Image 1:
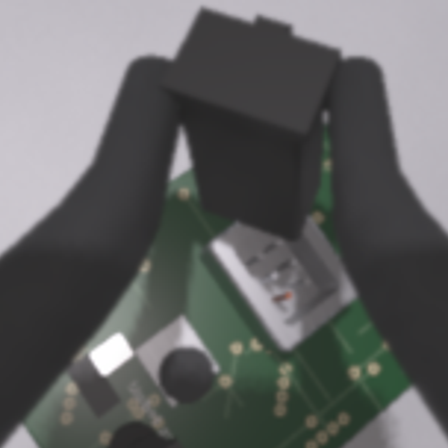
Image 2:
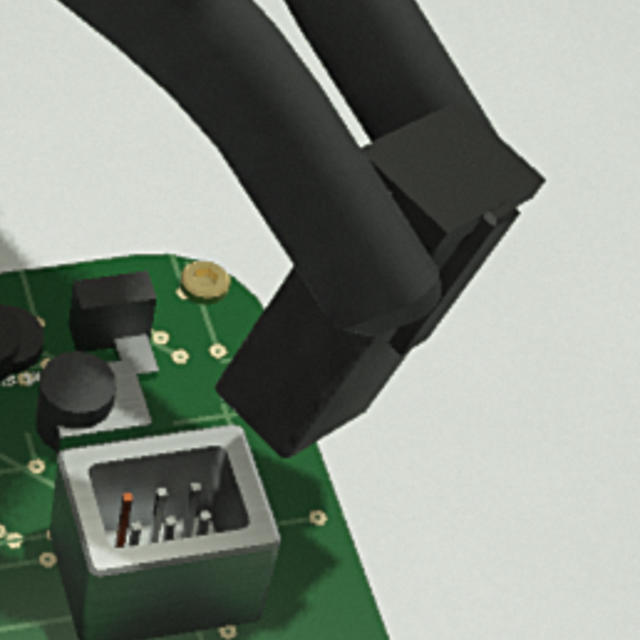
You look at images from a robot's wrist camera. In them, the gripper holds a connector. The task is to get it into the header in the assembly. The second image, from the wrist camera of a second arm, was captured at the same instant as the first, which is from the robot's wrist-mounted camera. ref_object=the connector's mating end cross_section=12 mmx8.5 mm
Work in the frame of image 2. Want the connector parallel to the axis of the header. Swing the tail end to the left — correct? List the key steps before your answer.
Tip at (290, 400)
20 mm back along its center line: (407, 230)
If it were straight, that would be at (329, 237)
The difference has a component of 77.3 px to the right
At about 13.61 px/mm, that's 77.3 / 13.61 = 5.7 mm
Its tail end leans asin(5.7 / 20) = 17° that way, so its tip points to the left
So: Yes
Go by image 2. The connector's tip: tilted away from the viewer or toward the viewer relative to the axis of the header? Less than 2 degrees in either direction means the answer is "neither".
Toward
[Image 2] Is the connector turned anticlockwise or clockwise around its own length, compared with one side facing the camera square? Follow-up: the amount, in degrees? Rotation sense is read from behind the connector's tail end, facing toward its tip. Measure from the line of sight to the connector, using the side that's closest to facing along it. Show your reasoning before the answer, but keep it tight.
Across its tip, its midline runs from (253, 363) to (326, 437)
Square to the camera, that would run from (246, 370) to (334, 430)
So it's rolled about 17° clockwise
So: Clockwise, 17 degrees
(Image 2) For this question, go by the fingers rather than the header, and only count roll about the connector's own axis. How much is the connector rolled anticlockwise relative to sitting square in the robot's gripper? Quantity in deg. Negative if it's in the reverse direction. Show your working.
Across its tip, its midline runs from (253, 363) to (326, 437)
Square in the fingers, that would run from (245, 372) to (335, 428)
So it's rolled about 20° clockwise
So: -20
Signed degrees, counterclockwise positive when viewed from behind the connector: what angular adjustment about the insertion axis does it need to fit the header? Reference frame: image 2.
-31
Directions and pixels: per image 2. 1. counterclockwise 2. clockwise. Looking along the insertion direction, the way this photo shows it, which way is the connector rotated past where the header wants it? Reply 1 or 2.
1
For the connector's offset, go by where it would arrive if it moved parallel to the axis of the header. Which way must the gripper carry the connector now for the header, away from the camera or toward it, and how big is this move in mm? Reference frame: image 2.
Toward the camera, 3.9 mm.
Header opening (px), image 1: (286, 267)
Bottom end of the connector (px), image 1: (261, 194)
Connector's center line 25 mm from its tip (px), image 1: (252, 79)
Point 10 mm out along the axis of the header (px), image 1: (305, 260)
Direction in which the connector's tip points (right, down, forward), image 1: [0.01, 0.50, 0.87]
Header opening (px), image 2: (168, 495)
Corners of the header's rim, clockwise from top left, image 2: (85, 464), (224, 443), (252, 527), (110, 549)
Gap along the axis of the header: 11.2 mm
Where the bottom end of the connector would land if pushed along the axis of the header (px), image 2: (271, 480)
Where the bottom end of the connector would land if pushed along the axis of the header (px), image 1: (244, 209)
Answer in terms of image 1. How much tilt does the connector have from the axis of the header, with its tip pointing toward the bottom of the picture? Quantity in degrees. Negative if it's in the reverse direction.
14
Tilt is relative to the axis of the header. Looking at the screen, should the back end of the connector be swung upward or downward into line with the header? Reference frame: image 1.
downward
